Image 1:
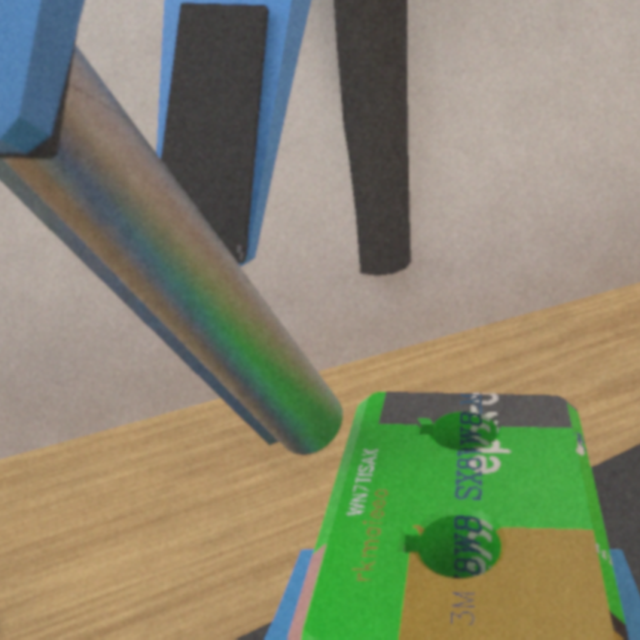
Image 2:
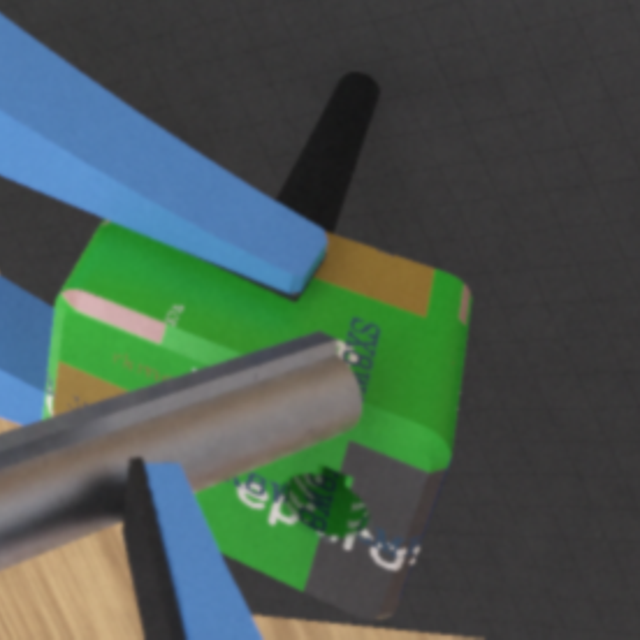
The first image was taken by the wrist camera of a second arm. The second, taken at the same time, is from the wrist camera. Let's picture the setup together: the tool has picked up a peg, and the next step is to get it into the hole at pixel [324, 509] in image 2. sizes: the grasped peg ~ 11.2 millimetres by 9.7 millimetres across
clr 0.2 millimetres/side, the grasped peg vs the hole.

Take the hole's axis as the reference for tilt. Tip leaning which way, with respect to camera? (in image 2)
Away from the camera.
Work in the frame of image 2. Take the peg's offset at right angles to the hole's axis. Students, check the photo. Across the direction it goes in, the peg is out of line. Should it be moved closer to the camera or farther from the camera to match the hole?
Farther
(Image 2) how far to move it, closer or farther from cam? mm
farther, 22 mm
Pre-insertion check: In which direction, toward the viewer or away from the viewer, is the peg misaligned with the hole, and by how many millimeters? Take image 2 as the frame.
Toward the viewer, 22 mm
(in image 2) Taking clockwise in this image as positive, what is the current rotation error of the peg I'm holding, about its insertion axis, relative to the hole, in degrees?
-16°
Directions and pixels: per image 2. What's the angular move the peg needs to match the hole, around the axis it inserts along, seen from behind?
16 degrees clockwise
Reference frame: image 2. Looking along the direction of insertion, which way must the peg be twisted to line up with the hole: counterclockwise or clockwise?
clockwise
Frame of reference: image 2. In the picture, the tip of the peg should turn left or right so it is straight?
left
